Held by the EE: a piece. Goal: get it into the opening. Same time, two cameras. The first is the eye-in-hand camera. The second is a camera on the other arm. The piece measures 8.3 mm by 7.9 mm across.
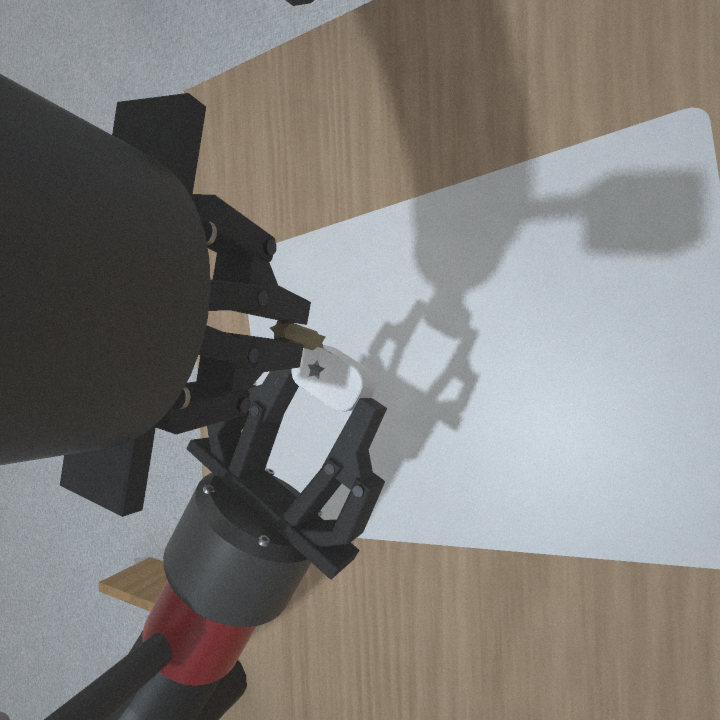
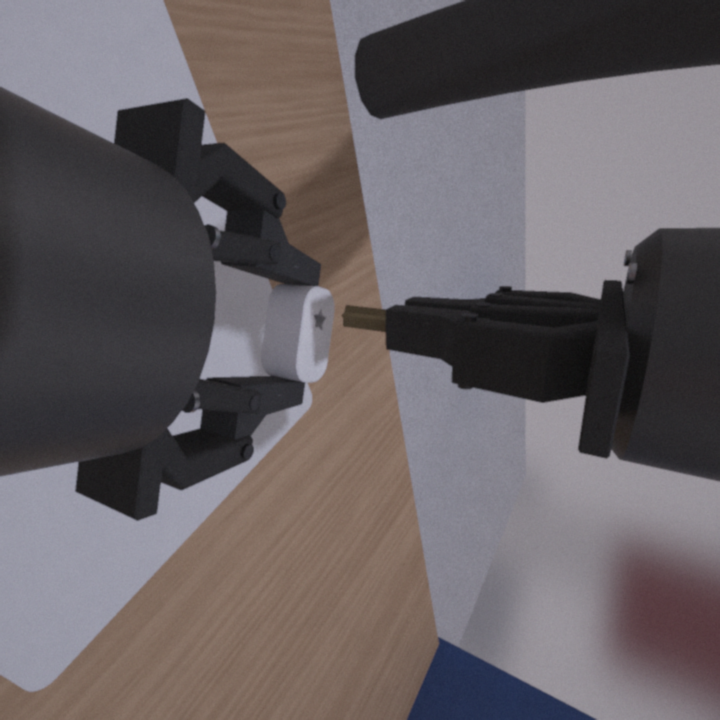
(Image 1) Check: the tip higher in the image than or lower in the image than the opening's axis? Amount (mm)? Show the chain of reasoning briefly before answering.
Tip at [317, 341], opening at [315, 369]
Gap along the axis ≈ 3.8 mm
Pushed straight in, it lands at [322, 342]
Its miss has a component of 28.1 px toward the top of the picture
Scale that way ≈ 2.33 px/mm
Offset = 28.1 / 2.33 = 12.1 mm
Final answer: Higher, 12.1 mm

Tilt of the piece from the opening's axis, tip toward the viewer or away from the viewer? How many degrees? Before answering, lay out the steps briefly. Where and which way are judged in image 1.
If it were straight, the piece would be seen about 30° from end-on
It's seen about 29° from end-on
Its back end leans 30 - 29 = 1° toward the viewer, so its tip points away from the viewer
Final answer: Away, 1°

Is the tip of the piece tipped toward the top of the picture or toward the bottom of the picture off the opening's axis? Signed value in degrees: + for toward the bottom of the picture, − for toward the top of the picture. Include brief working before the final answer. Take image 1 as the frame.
Tip at [317, 341]
20 mm back along its center line: [293, 333]
If it were straight, that would be at [291, 336]
The difference has a component of 2.2 px toward the top of the picture
At about 2.65 px/mm, that's 2.2 / 2.65 = 0.8 mm
Its back end leans asin(0.8 / 20) = 2° that way, so its tip points toward the bottom of the picture
Final answer: 2

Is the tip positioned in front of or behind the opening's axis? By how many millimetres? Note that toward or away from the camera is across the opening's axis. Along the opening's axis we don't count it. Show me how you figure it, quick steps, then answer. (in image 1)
Image 1: tip at [317, 341], opening at [315, 369]
Image 2: tip at [345, 315], opening at [319, 320]
Let g be the gap along the axis, d the offset away from image 1's camera, and s the offset downward in image 1
s ≈ -12.1 mm
In image 1 it looks 0.0 mm out along the axis: 0.5 g + 0.87 d + 0.06 s = 0.0
In image 2 it looks 9.6 mm out along the axis: 0.84 g - 0.18 d - 0.51 s = 9.6
Solving: g = 3.8 mm, d = -1.3 mm
Final answer: In front, 1.3 mm

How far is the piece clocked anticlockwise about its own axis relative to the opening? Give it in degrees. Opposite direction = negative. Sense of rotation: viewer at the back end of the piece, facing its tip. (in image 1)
19

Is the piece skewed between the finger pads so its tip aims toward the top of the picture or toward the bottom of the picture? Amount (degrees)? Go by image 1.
Down, 4°
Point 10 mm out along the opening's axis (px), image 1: [303, 368]
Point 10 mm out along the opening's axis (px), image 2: [343, 323]
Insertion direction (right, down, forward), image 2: [-0.88, -0.15, 0.45]
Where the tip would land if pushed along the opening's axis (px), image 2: [336, 315]

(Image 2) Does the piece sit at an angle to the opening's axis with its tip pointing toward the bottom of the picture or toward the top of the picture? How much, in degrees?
0°

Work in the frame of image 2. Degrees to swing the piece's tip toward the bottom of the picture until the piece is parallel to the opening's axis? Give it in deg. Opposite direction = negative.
0
